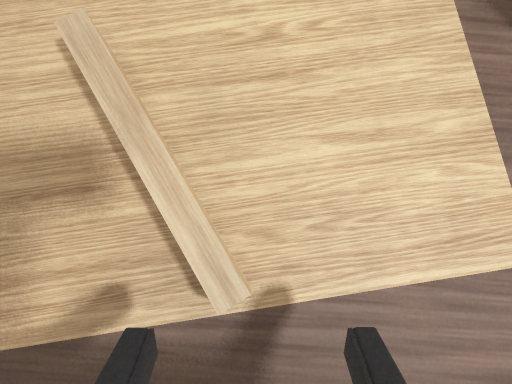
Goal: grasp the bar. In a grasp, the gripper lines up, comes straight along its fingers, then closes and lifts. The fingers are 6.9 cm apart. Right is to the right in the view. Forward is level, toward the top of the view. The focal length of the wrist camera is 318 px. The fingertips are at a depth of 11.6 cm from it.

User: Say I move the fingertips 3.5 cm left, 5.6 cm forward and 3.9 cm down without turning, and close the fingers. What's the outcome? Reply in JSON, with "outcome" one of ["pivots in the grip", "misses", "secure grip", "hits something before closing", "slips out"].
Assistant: {"outcome": "secure grip"}

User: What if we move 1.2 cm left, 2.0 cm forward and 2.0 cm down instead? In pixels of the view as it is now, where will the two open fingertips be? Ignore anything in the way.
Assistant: (143, 280) and (302, 279)

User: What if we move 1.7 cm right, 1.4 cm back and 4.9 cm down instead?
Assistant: (215, 343) and (351, 343)
